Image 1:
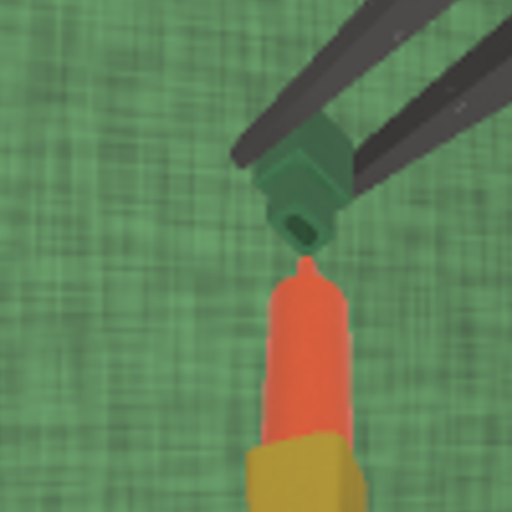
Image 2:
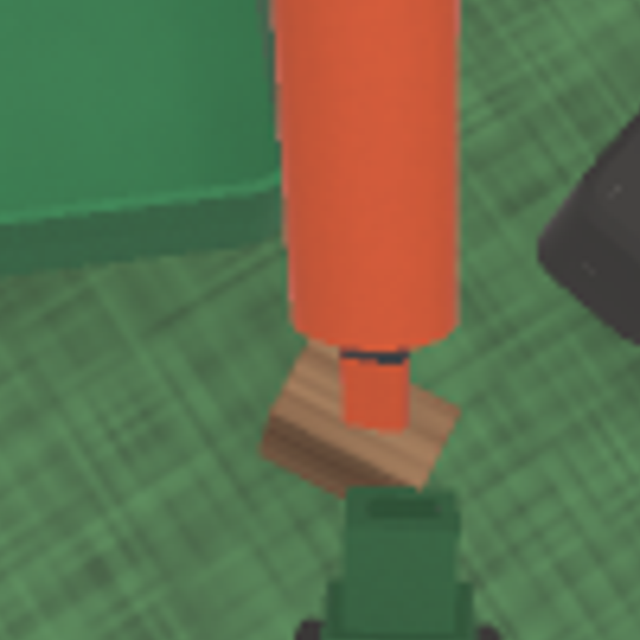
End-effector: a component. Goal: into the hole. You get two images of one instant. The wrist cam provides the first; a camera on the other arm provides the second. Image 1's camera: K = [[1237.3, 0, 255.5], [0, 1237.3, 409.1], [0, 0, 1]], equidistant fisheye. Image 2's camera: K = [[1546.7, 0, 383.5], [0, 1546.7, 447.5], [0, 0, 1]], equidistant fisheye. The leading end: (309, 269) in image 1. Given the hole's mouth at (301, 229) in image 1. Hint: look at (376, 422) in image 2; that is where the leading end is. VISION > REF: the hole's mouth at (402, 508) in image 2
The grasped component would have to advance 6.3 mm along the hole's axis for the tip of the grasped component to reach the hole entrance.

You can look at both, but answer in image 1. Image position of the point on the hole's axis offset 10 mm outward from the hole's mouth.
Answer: (298, 279)
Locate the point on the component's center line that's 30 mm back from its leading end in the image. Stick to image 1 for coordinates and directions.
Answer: (307, 457)
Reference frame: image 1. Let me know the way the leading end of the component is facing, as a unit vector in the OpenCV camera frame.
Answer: [0.04, -0.70, 0.71]
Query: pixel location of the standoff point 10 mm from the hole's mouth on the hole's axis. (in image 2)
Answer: (406, 370)
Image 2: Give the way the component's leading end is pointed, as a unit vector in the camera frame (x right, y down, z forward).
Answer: [0.02, 0.86, 0.51]
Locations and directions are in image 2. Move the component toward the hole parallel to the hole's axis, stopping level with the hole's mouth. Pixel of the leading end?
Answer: (374, 507)
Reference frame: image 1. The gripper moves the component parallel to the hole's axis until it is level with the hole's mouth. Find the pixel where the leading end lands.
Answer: (311, 239)
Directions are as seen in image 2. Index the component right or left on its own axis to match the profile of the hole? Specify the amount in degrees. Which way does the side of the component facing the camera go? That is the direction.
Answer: Hard to tell from this view: probably between 6 deg left and 31 deg right. I'd look again from closer, or from another side.
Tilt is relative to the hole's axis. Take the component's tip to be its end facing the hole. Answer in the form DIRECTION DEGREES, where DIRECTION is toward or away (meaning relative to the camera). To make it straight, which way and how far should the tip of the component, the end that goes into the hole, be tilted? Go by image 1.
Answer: away 2
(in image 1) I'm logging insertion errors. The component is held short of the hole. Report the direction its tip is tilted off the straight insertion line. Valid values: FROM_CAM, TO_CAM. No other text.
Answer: TO_CAM
